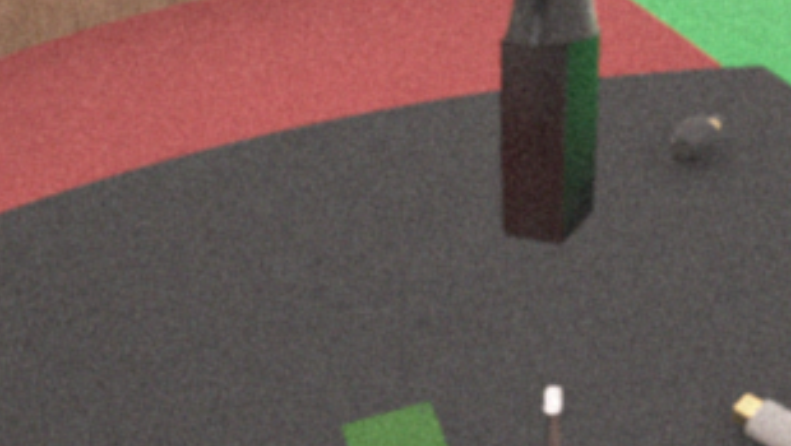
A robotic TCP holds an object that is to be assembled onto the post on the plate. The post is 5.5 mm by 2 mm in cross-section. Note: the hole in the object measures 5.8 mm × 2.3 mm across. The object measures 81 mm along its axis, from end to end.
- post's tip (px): (552, 399)
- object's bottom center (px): (549, 223)
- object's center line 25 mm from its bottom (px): (552, 22)
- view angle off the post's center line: 47 degrees
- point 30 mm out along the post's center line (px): (552, 215)
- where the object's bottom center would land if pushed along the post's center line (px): (550, 388)

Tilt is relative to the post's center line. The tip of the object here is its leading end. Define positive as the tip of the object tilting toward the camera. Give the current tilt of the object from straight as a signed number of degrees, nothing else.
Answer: 8

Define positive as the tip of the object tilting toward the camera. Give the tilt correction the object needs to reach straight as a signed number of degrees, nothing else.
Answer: -8

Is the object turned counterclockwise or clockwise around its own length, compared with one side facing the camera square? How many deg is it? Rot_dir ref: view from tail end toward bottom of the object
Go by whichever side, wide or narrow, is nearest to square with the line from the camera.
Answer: clockwise, 21 degrees

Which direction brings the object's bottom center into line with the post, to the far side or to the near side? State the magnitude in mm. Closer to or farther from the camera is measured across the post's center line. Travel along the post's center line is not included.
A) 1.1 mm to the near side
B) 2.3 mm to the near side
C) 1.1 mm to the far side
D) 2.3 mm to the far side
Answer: B

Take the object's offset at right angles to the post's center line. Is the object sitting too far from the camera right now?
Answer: Yes

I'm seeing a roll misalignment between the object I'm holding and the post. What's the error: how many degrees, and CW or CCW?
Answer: 19° CW

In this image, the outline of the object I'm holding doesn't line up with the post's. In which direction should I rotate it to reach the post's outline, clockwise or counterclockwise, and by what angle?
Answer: Counterclockwise, 19°.
